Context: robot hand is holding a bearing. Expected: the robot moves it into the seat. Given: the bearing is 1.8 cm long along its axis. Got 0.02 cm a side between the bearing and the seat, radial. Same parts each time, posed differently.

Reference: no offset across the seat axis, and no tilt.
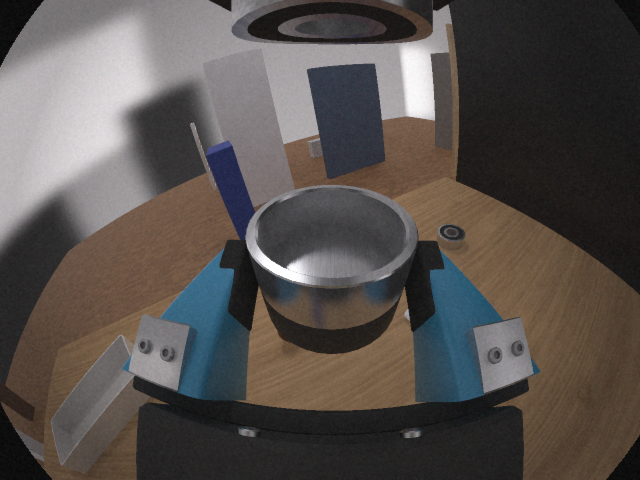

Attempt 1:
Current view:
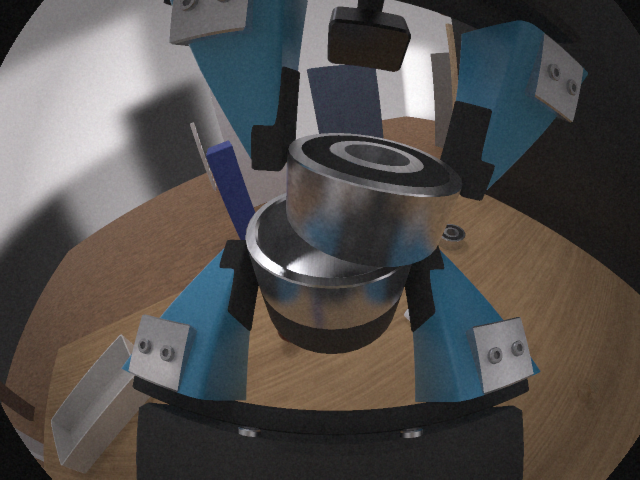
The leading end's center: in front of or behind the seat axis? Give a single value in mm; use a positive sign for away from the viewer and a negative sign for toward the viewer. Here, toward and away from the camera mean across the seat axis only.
-1.2

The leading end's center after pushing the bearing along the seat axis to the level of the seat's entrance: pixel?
(364, 224)

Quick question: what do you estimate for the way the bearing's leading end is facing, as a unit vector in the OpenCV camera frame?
[-0.10, 0.79, 0.60]

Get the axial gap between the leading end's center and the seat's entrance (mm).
4.6

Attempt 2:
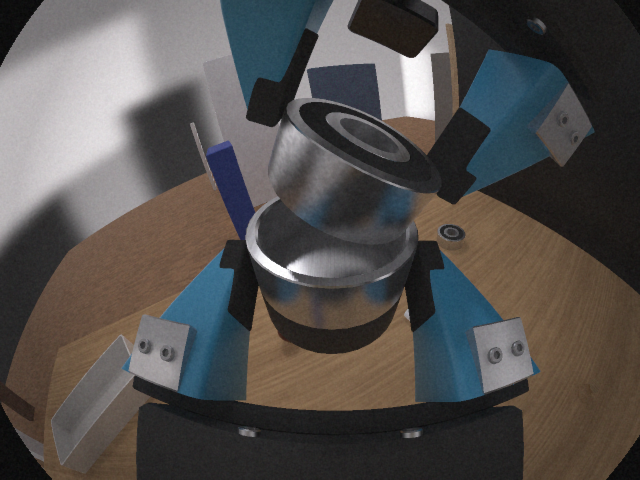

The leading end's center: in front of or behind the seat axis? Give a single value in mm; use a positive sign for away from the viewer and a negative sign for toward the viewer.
+4.3

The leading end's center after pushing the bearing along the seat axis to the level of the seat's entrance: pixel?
(342, 213)

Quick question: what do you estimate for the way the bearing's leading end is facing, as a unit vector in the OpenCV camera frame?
[-0.37, 0.63, 0.68]

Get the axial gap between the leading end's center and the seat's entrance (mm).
10.6

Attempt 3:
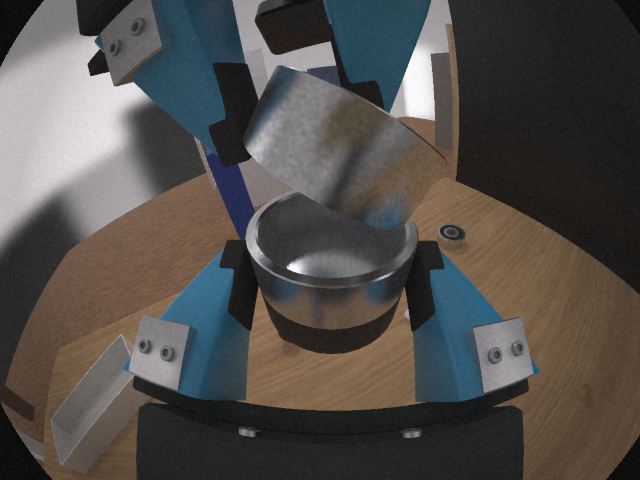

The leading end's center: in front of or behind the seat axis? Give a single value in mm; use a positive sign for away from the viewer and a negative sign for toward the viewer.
-4.6

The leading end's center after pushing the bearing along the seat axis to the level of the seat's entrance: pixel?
(329, 228)

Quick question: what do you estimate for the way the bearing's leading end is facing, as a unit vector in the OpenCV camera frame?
[-0.48, 0.75, 0.46]

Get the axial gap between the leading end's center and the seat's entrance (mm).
18.1

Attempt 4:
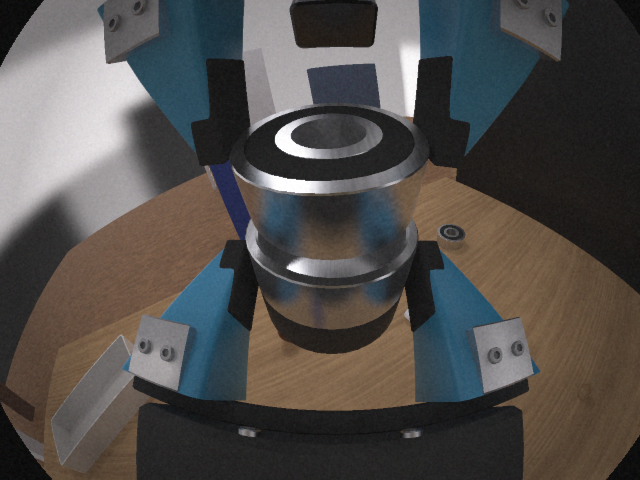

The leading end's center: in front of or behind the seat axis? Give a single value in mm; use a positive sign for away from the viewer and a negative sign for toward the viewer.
-2.3

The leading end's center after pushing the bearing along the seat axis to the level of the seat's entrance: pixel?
(331, 224)

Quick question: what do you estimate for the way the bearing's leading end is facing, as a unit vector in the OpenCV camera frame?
[0.05, 0.64, 0.77]

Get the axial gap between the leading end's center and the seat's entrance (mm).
11.5

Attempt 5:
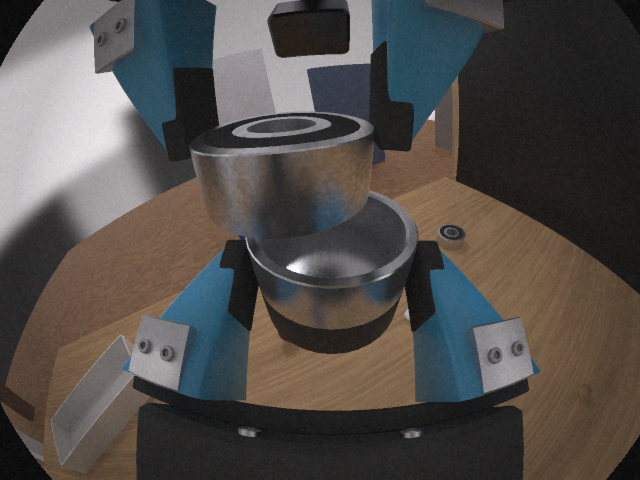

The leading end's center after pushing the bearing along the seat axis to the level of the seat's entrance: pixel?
(290, 222)

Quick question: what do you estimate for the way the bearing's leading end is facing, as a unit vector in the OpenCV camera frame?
[-0.01, 0.78, 0.63]

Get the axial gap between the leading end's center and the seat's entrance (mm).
12.3

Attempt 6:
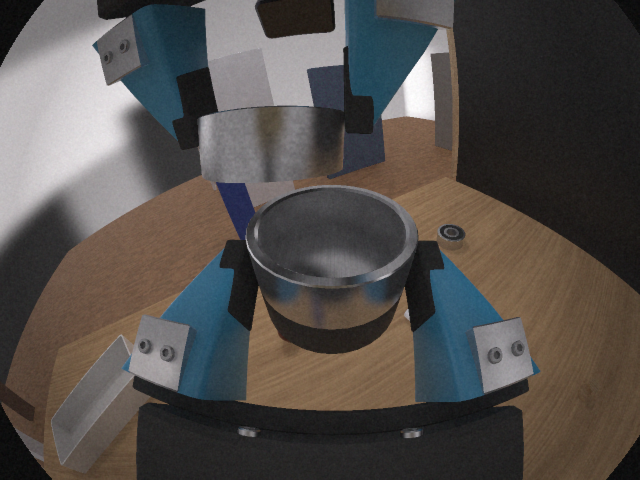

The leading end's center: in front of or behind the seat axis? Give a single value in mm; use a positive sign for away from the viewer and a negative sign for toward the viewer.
+13.4

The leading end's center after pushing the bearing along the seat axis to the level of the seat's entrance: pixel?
(277, 204)

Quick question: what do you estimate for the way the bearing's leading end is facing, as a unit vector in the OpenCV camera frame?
[-0.03, 0.89, 0.45]

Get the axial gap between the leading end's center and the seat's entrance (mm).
14.4
